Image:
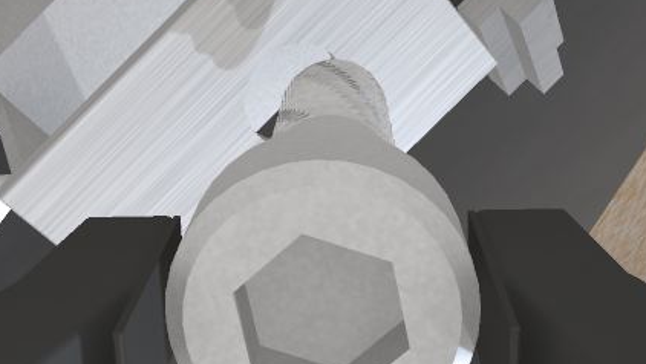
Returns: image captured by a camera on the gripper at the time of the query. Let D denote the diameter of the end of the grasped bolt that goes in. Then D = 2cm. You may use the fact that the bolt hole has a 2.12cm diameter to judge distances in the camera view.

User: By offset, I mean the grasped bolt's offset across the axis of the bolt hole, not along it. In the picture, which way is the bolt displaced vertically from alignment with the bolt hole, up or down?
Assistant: Up

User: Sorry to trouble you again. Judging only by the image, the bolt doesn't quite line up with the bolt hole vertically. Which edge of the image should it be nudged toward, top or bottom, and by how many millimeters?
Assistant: Bottom, 0.6 mm

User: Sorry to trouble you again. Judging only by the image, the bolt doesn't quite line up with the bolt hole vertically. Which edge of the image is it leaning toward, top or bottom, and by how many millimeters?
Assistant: Top, 0.6 mm

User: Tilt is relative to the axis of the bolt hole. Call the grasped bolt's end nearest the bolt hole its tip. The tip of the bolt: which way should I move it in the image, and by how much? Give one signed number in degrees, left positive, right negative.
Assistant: 20.6°

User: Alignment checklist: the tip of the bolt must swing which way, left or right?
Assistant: left

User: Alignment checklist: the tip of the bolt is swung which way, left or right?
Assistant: right

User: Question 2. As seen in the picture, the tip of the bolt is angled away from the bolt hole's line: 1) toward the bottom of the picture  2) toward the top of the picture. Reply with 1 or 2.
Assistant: 1

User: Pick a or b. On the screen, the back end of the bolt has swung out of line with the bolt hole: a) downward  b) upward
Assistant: b

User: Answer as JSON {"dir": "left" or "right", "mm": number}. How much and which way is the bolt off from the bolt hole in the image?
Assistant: {"dir": "right", "mm": 3.4}
